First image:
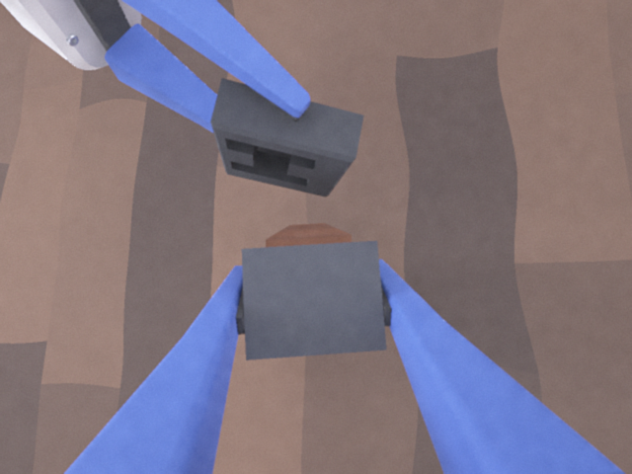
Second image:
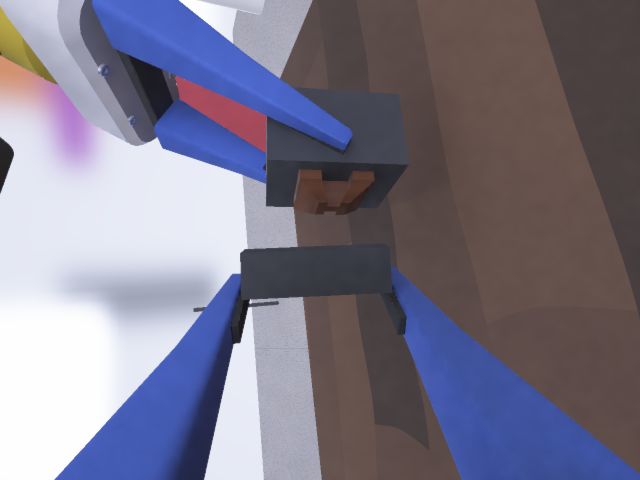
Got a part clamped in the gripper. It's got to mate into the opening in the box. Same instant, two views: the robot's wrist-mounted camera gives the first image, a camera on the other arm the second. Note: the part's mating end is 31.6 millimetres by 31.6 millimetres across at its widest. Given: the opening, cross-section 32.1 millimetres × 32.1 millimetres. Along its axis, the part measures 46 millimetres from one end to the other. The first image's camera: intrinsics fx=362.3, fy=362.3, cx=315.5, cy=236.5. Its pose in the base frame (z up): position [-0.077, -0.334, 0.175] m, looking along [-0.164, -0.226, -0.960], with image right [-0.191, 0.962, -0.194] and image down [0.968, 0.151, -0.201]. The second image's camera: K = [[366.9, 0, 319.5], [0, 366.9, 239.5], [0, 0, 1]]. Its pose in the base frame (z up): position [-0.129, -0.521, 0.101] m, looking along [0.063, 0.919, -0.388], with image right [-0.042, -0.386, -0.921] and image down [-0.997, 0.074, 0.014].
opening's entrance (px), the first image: (270, 165)
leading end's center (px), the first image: (307, 226)
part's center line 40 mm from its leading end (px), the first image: (313, 325)
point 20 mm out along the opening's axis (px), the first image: (259, 215)
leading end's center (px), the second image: (331, 208)
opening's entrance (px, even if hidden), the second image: (308, 248)
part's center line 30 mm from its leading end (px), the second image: (328, 150)
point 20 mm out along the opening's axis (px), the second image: (306, 198)
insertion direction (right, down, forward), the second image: [0.04, 1.00, -0.06]
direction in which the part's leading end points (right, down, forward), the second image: [0.05, 0.95, -0.32]
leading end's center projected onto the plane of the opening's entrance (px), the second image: (333, 249)
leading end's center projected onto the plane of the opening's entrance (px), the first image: (315, 185)
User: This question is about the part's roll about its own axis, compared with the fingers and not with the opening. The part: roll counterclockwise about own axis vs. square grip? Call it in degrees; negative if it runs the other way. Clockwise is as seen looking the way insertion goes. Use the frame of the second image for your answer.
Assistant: 1
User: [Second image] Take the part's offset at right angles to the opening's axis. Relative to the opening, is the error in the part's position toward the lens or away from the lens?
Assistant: Away from the lens
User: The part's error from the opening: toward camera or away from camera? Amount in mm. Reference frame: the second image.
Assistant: Away from camera, 20 mm.
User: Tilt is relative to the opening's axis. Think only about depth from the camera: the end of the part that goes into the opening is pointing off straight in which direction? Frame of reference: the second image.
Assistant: Toward the camera
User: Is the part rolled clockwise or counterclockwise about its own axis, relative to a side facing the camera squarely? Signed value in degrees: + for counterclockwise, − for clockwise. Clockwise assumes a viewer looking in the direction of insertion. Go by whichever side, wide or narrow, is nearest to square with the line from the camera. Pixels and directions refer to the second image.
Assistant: 12
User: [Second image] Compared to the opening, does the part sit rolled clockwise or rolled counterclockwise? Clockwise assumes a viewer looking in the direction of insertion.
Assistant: counterclockwise
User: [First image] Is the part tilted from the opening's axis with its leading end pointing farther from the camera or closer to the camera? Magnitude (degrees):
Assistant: closer, 1°
